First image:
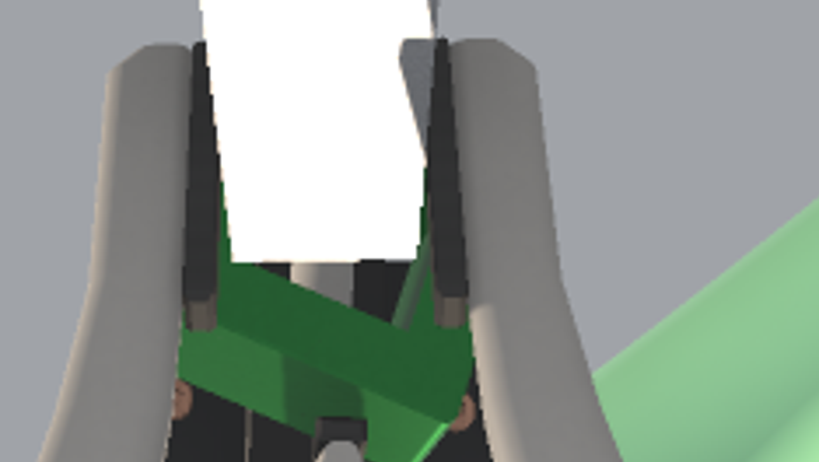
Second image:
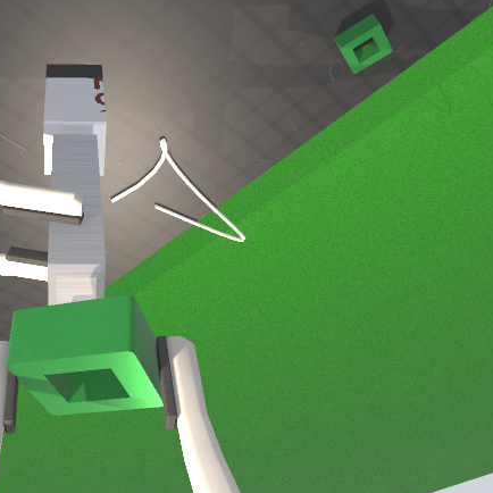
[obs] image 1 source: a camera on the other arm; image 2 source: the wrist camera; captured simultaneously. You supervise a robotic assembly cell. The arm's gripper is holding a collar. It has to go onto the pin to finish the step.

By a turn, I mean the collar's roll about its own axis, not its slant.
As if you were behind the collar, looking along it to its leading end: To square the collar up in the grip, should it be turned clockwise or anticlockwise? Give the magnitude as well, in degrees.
18° clockwise

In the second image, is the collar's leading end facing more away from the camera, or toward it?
away
